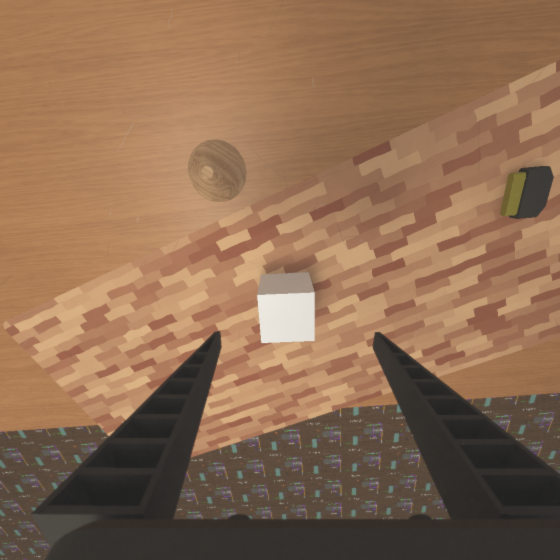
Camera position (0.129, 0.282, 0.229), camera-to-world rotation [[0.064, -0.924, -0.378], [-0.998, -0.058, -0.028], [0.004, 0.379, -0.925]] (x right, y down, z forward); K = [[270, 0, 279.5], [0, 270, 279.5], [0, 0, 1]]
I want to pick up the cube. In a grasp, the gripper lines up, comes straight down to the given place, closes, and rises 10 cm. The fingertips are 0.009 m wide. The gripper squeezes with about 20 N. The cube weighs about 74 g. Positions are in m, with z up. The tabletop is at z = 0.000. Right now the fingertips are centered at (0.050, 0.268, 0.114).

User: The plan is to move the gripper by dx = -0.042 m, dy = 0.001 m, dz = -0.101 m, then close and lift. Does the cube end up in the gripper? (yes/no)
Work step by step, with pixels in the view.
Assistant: Open fingertips: (242, 313) and (326, 313)
Their height above the table: 0.013 m
Way in: clear.
The fingers overlap it by 0.031 m from their tips.
Width at the pads: 0.043 m
Once gripped, the pads press on it head-on.
Weight: about 74 g
Center of mass: (286, 305), 0.013 m horizontally from the middle of where it's gripped
The pads can hold that.
Answer: yes

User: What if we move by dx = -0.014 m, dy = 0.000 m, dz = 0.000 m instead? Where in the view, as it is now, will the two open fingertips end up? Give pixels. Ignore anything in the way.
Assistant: (221, 361) and (368, 362)

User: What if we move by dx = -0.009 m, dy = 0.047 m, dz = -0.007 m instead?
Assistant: (135, 341) and (278, 341)
